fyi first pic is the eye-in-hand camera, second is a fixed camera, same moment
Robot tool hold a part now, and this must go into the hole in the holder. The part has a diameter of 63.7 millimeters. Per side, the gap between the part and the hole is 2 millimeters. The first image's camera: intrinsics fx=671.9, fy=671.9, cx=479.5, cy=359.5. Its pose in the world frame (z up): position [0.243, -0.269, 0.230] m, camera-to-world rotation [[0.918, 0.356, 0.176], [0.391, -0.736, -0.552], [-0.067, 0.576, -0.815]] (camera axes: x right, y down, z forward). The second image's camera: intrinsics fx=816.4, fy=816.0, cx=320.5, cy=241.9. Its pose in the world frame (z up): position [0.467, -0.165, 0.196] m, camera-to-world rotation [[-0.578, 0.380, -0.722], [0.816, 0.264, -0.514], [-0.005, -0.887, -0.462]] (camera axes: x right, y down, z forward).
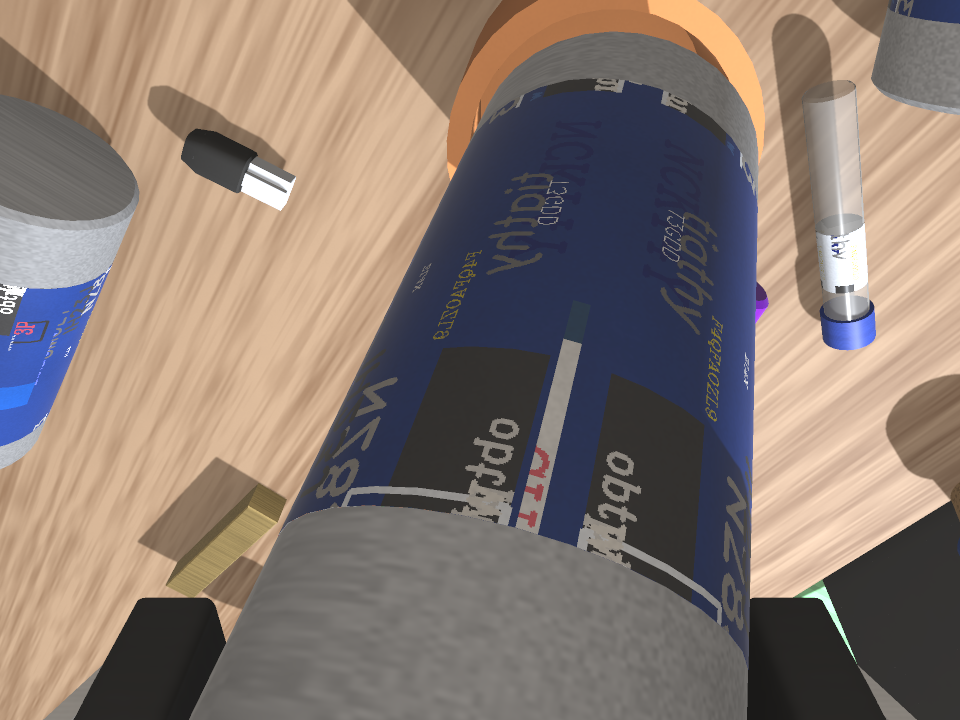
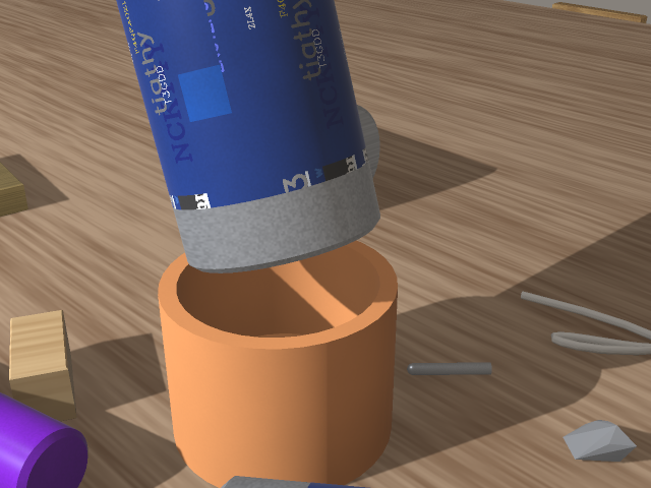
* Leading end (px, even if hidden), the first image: x=611, y=165
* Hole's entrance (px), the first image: x=601, y=157
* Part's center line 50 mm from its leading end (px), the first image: x=573, y=318
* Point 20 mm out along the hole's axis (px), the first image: x=608, y=185
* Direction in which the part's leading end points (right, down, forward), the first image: [0.26, -0.75, 0.60]
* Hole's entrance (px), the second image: x=278, y=280
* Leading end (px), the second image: x=285, y=242
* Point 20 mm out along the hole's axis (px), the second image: x=276, y=226
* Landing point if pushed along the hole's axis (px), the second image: x=286, y=282
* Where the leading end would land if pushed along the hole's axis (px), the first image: x=606, y=145

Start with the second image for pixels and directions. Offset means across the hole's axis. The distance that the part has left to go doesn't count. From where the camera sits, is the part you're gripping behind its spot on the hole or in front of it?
In front

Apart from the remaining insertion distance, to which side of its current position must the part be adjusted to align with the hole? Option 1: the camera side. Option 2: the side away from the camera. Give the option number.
2

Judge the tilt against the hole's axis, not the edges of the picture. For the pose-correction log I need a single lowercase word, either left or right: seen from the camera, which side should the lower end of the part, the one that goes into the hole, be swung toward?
left

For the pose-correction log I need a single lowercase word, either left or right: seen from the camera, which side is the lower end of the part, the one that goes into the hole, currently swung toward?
right

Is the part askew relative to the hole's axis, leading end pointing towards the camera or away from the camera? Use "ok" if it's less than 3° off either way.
Towards

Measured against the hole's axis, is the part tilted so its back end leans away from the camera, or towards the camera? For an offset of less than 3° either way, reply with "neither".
Away
